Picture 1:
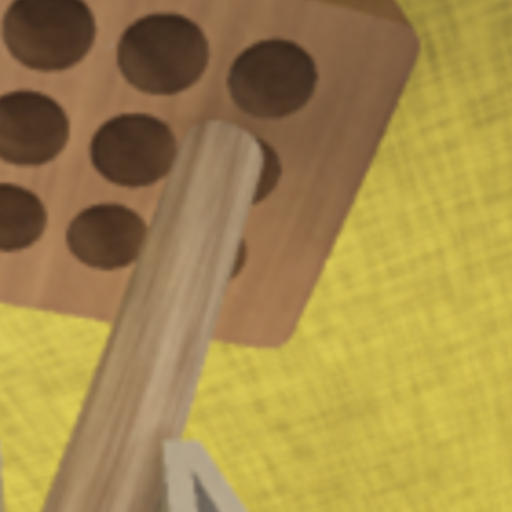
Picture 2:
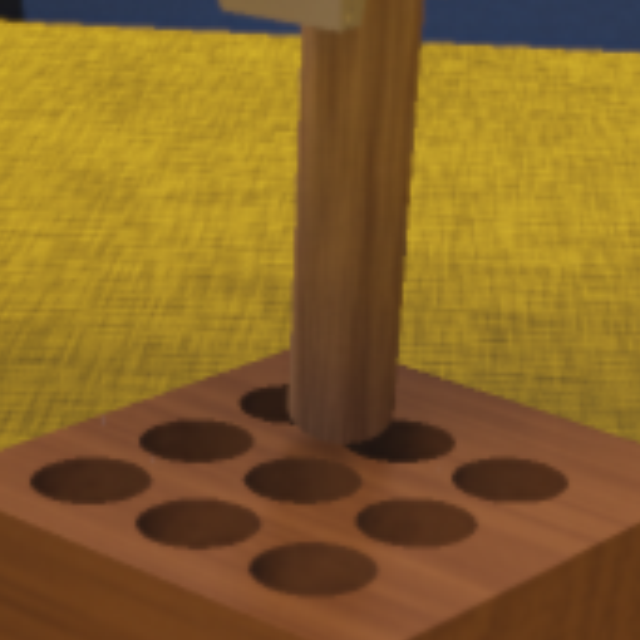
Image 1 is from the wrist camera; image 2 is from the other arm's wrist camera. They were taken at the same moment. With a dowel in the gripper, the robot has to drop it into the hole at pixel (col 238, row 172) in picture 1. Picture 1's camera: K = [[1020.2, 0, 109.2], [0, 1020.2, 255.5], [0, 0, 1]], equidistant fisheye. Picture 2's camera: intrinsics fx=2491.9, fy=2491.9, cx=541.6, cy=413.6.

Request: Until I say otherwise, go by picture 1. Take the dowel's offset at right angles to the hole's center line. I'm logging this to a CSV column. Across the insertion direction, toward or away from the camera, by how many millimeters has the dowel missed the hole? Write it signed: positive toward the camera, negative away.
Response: 7
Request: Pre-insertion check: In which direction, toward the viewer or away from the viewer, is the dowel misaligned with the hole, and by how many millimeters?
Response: Toward the viewer, 7 mm
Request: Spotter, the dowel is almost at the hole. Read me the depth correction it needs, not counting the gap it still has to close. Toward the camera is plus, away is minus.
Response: -7 mm
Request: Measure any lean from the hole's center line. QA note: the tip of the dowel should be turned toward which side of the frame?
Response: Left
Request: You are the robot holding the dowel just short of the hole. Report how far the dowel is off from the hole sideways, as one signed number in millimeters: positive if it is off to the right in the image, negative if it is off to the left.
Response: -2 mm
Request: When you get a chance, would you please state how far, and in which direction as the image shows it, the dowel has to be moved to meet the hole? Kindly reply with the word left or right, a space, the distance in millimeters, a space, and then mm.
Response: right 2 mm
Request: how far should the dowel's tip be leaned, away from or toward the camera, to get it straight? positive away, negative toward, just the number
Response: +6°
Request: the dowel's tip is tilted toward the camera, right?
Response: yes
